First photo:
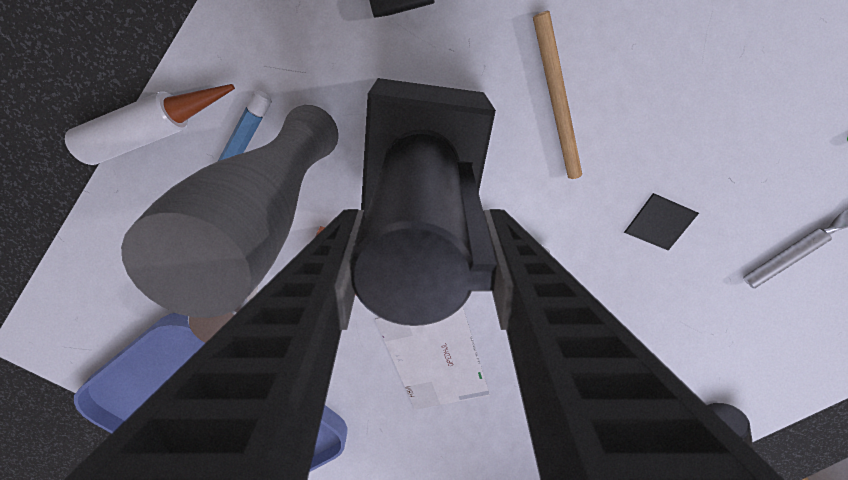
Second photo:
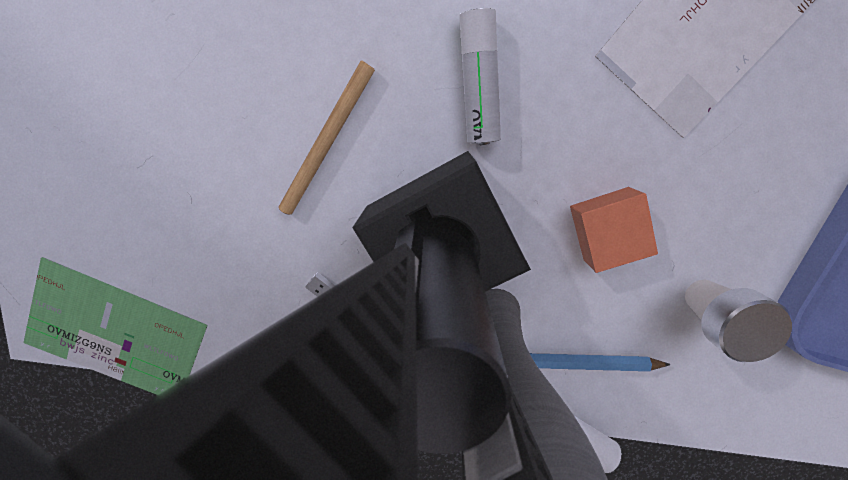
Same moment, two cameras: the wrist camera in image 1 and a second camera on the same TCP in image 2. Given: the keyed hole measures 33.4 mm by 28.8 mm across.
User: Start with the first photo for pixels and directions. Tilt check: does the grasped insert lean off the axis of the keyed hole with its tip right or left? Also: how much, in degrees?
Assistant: 1° right

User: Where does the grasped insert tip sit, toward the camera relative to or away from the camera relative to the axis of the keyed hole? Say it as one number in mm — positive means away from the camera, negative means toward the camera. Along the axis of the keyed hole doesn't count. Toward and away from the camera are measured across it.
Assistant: -1.7

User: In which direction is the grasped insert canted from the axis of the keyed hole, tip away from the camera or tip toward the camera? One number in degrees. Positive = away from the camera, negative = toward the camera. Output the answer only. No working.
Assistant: +1

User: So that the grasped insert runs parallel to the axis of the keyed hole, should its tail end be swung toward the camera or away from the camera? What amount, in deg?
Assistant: 1° away

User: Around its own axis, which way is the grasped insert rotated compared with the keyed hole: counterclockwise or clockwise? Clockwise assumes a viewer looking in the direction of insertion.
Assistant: counterclockwise

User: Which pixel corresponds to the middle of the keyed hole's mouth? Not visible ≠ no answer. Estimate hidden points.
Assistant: (421, 167)

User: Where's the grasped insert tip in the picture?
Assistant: (420, 170)

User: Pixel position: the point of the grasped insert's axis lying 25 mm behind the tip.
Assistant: (418, 195)

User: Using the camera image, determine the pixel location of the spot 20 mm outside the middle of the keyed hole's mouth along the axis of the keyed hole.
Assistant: (421, 186)

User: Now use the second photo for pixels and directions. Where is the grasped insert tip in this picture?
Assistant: (437, 263)

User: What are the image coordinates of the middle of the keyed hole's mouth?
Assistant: (440, 253)

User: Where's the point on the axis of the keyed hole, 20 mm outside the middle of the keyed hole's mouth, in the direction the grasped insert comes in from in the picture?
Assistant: (442, 273)

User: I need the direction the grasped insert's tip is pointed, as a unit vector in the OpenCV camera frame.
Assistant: [0.02, -0.32, 0.95]

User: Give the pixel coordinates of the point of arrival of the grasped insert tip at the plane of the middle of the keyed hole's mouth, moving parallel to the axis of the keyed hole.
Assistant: (437, 256)

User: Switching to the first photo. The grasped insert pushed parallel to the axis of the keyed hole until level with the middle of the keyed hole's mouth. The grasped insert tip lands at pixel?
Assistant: (421, 163)

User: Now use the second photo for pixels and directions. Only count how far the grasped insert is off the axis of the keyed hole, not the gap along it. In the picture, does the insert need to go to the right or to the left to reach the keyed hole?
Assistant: It needs to go to the right.

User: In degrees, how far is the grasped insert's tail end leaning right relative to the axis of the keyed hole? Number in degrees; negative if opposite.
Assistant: 0
